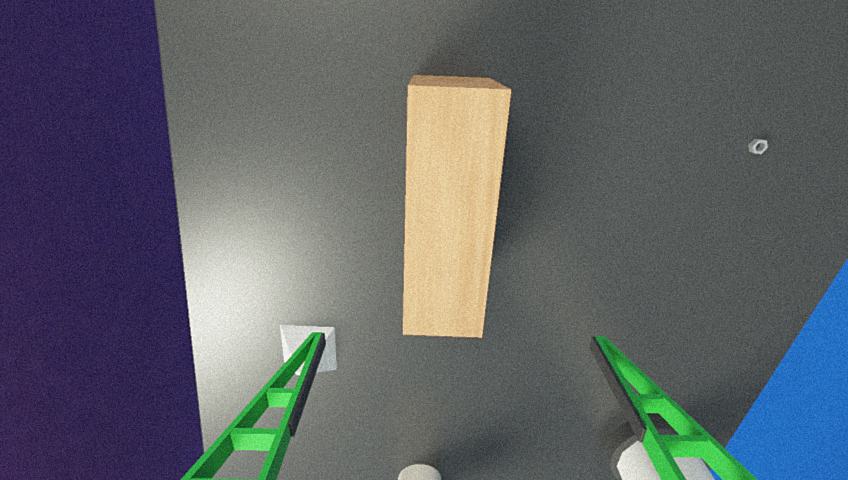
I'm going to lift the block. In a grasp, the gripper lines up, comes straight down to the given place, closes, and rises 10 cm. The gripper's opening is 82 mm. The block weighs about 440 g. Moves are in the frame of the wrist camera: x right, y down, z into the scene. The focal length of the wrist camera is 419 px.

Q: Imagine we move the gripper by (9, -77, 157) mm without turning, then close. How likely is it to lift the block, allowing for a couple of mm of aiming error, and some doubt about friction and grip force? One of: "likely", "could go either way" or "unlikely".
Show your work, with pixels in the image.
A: Open fingertips: (392, 171) and (512, 173)
Their height above the table: 37 mm
Way in: clear.
The fingers overlap it by 48 mm from their tips.
Width at the pads: 53 mm
Once gripped, the pads press on it head-on.
Weight: about 440 g
Center of mass: (447, 204), 21 mm horizontally from the middle of where it's gripped
The pads can hold that.
Answer: likely

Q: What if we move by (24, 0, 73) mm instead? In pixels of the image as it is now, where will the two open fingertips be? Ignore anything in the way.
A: (409, 302) and (579, 305)

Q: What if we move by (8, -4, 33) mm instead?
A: (365, 307) and (577, 310)
